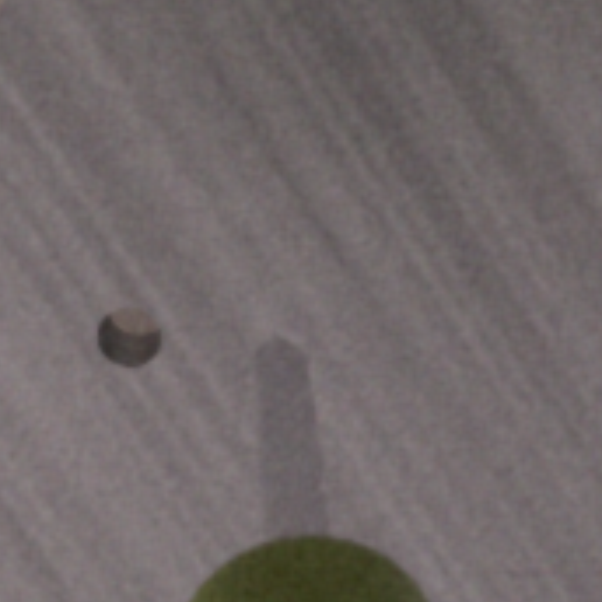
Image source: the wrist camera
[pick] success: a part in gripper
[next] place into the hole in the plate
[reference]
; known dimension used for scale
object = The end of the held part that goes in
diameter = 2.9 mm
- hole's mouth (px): (129, 337)
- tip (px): (275, 338)
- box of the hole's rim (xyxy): [97, 307, 161, 367]
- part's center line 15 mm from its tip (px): (287, 455)
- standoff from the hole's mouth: 14 mm
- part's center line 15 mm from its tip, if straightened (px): (259, 460)
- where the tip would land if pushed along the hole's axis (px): (287, 246)
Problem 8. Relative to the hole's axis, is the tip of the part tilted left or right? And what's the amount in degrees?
4° left
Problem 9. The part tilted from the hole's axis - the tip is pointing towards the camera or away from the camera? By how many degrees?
2° away
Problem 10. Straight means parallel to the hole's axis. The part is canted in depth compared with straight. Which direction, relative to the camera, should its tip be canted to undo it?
Toward the camera
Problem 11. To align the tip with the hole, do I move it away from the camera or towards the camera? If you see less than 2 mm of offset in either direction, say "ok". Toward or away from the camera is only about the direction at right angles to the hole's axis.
away
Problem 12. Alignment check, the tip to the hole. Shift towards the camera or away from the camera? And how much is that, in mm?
7 mm away
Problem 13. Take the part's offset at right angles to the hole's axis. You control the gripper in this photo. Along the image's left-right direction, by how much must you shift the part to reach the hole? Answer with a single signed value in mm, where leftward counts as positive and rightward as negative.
+7 mm
